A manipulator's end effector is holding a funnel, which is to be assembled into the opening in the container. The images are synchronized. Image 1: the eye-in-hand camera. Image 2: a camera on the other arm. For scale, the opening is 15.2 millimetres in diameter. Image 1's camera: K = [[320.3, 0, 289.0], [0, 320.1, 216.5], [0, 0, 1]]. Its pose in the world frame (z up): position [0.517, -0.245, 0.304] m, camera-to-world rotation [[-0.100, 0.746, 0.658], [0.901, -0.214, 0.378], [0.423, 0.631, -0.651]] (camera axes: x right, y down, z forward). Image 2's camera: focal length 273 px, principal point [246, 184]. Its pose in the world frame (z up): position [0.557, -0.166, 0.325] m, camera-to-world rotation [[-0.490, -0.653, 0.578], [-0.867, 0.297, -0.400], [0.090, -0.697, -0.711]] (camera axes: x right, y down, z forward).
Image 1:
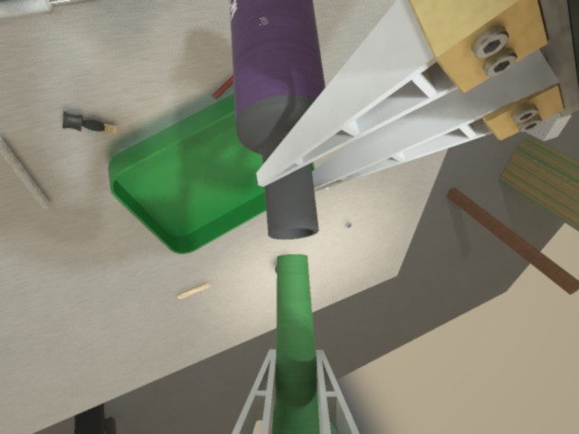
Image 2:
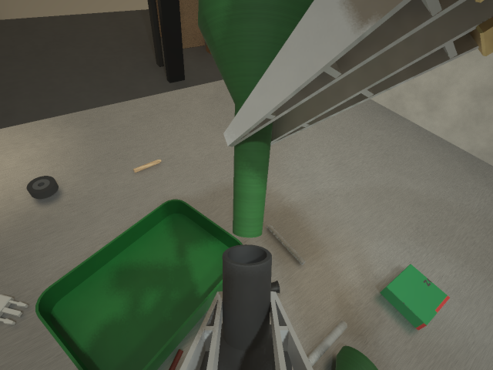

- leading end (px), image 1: [292, 256]
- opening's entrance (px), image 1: [293, 234]
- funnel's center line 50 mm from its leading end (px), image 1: [297, 410]
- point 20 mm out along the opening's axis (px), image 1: [299, 289]
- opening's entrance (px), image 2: [247, 254]
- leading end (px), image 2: [247, 232]
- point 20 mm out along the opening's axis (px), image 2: [247, 203]
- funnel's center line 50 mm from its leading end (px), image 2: [255, 98]
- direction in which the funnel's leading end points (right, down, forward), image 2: [-0.05, 0.99, 0.15]
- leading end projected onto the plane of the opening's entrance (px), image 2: [247, 252]
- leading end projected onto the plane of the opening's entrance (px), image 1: [290, 235]
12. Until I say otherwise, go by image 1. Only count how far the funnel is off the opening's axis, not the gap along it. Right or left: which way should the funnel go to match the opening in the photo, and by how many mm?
Right, 1.3 mm
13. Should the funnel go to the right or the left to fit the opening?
It should go to the right.
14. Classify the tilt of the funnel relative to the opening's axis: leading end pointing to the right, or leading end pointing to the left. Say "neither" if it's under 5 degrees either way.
neither
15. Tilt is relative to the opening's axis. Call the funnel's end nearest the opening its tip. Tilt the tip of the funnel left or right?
Left
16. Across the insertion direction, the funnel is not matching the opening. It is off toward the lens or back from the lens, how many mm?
Back from the lens, 1.3 mm.
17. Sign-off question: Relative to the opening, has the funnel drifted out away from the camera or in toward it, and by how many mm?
Out away from the camera, 1.3 mm
